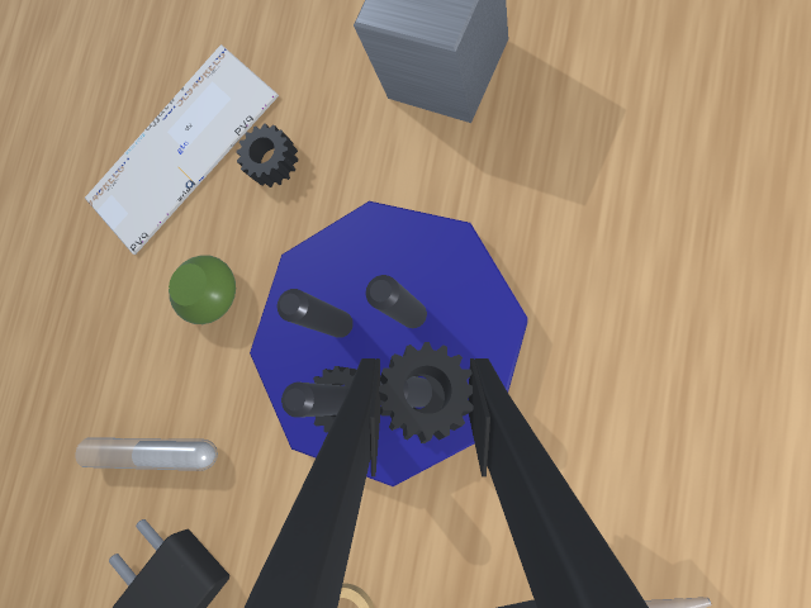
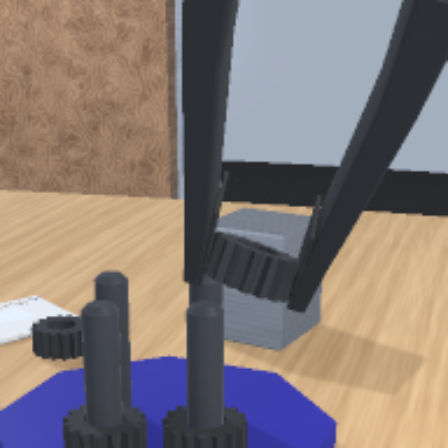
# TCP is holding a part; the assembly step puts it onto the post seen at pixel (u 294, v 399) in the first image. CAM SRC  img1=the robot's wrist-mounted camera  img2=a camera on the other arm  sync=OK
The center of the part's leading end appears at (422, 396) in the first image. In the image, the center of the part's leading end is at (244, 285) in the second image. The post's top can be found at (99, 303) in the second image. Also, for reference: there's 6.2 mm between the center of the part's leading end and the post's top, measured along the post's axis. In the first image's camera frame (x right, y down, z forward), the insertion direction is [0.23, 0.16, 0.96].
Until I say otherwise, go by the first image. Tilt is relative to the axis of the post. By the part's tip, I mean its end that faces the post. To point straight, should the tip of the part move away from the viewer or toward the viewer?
toward

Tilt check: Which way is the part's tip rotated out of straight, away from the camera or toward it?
The tip is rotated 18° away from the camera.

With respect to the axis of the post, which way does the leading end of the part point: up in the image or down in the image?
Down

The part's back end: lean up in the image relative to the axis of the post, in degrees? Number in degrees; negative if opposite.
9

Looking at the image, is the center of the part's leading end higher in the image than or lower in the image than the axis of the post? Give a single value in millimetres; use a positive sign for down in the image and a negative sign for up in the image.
-1.7

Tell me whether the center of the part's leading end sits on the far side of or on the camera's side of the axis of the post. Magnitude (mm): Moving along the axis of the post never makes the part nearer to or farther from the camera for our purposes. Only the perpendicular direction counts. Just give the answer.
Camera's side, 41.3 mm
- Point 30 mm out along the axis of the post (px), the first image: (243, 399)
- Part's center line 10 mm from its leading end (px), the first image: (427, 390)
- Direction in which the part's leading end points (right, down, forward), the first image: [-0.09, 0.30, 0.95]
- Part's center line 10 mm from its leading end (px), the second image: (256, 251)
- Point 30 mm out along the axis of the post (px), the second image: (95, 200)
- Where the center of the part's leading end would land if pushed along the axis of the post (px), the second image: (244, 307)
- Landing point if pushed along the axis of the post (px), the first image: (426, 396)

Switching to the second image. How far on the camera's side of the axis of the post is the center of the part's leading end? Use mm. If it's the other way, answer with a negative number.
5.1

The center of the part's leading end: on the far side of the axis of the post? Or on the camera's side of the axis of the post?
Camera's side
